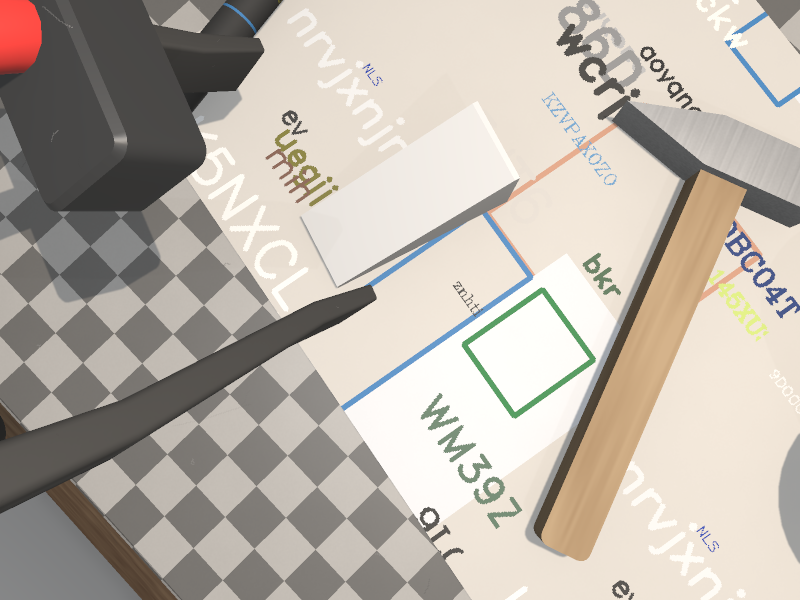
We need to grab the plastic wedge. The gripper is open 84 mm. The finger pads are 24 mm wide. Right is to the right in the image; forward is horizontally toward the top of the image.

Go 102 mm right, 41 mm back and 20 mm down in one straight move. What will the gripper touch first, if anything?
The plastic wedge
